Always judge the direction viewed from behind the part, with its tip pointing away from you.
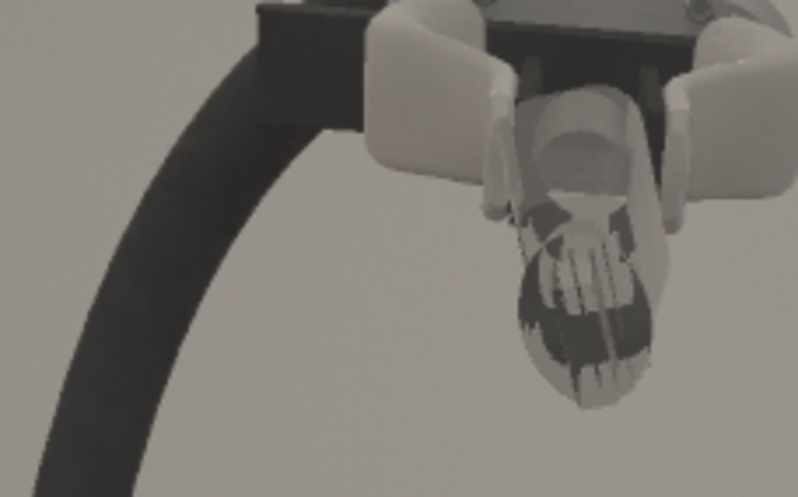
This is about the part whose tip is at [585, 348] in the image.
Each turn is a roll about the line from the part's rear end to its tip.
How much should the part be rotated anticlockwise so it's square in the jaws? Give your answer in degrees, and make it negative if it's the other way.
+16
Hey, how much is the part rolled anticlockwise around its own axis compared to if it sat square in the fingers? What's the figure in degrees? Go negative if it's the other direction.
-16
